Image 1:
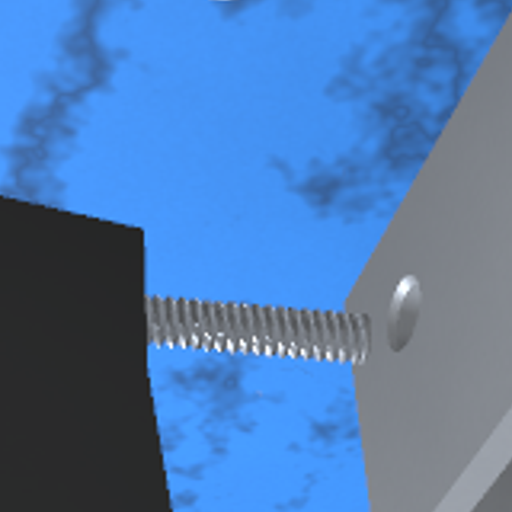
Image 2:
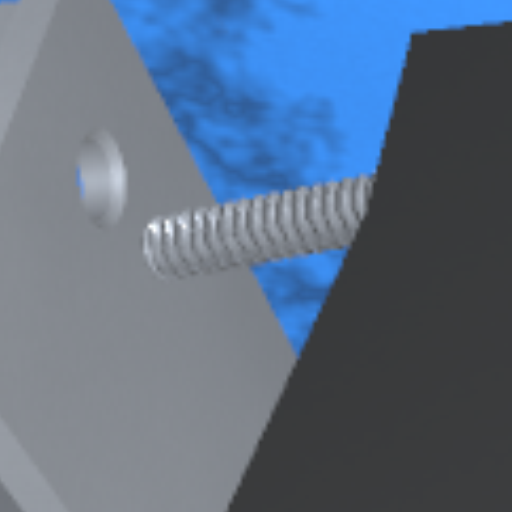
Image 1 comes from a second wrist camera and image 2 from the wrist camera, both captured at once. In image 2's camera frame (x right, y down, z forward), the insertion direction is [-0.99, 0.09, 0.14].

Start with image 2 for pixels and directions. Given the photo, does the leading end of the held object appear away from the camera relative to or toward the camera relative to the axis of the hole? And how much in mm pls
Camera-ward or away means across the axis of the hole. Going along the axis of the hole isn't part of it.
3 mm toward
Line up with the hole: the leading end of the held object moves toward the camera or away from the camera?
away
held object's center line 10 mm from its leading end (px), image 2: [283, 225]
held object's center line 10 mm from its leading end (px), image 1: [259, 329]
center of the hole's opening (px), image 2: [102, 178]
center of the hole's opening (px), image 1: [403, 313]
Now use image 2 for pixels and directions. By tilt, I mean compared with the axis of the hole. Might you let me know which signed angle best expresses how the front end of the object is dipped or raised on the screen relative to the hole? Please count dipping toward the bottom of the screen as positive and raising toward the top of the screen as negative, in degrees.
+5.4°
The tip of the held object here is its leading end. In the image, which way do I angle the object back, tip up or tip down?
Tip up
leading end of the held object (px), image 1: [365, 339]
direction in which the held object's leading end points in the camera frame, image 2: [-0.95, 0.19, 0.25]
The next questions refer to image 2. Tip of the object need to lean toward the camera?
Yes
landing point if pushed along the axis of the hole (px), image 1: [417, 350]
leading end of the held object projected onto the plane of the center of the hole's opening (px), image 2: [89, 255]
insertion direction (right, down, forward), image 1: [0.96, 0.20, 0.22]
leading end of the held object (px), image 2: [159, 249]
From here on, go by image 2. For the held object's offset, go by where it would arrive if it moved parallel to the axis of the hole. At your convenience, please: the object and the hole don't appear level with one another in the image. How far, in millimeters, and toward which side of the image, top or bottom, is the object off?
Toward the bottom, 6 mm
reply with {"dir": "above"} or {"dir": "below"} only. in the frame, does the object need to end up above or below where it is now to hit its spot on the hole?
{"dir": "above"}
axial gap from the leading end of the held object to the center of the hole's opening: 5 mm
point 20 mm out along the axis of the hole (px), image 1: [208, 271]
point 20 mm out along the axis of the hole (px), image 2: [362, 154]
